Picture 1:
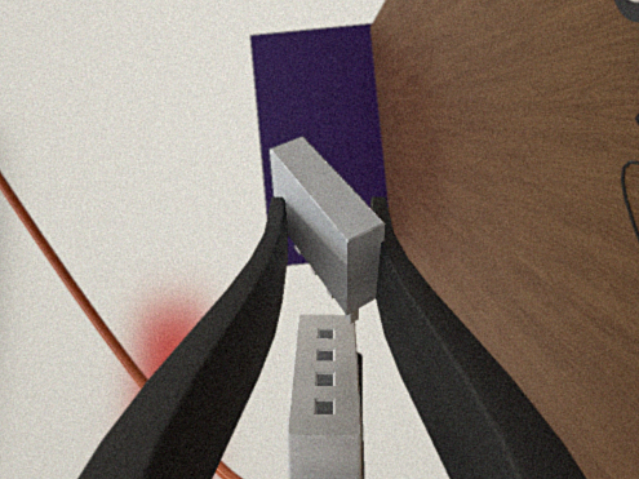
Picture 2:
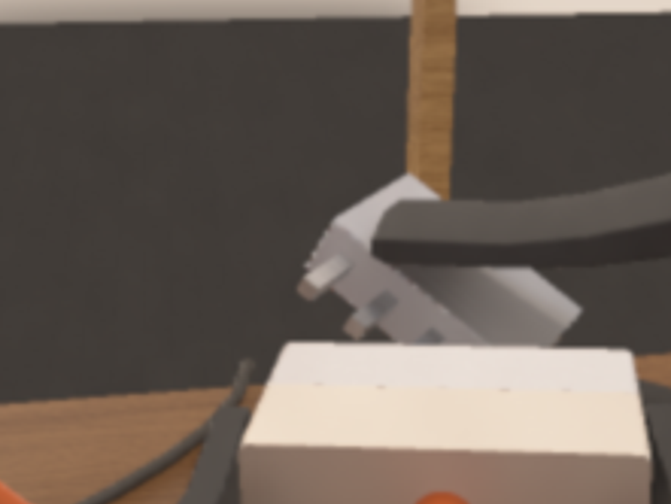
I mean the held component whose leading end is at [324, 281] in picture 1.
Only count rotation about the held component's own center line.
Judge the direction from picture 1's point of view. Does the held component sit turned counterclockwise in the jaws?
Yes
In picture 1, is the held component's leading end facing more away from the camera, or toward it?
Away
